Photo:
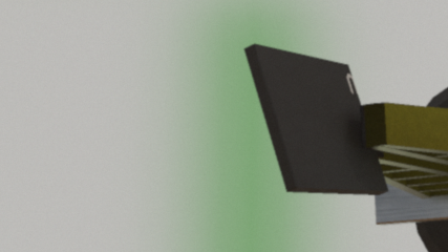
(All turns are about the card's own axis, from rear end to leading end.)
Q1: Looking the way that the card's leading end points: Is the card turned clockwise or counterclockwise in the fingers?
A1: clockwise

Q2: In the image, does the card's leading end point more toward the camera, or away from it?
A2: toward

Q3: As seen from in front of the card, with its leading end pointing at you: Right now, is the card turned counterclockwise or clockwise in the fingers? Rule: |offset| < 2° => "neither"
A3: counterclockwise
